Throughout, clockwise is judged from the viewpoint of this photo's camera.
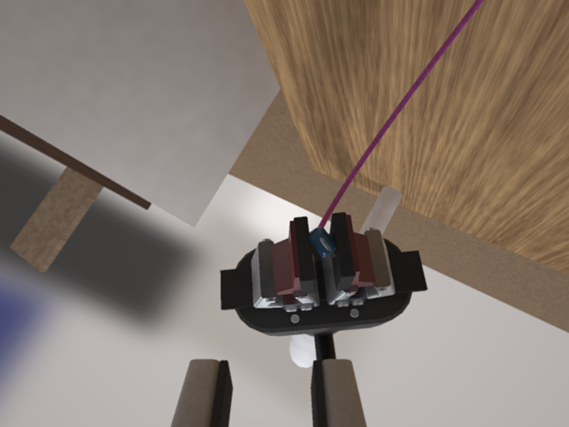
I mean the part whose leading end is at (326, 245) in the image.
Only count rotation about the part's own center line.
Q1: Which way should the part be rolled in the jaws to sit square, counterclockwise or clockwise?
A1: clockwise
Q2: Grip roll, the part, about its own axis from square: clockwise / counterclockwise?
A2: counterclockwise
